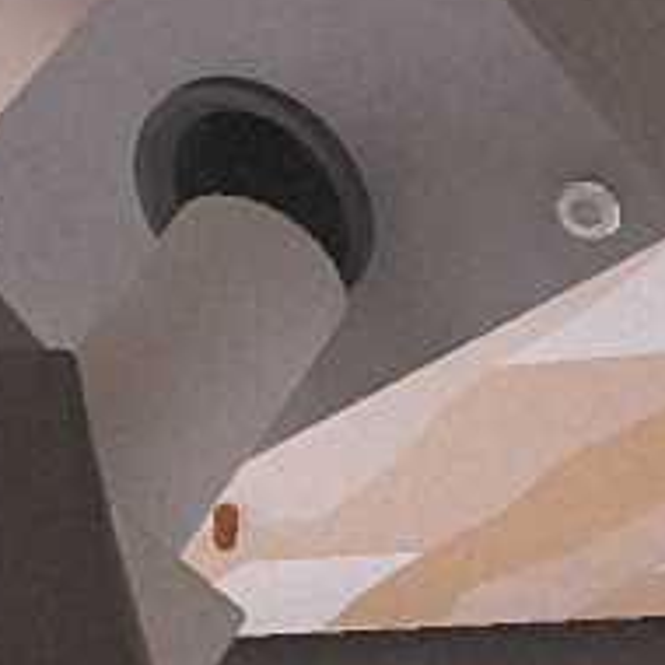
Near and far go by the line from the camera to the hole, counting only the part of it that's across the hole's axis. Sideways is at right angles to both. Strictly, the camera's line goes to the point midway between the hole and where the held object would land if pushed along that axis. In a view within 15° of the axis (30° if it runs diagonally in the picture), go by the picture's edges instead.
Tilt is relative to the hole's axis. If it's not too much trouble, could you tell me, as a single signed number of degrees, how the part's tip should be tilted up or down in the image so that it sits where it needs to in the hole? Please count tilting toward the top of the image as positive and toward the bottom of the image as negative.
-8°
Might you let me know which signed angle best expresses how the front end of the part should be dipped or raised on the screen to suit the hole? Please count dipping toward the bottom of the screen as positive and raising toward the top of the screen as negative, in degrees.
+8°
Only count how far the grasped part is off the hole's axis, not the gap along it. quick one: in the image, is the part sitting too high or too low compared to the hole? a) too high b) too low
b
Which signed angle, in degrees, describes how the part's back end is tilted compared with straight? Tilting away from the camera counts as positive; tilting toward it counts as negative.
+9°
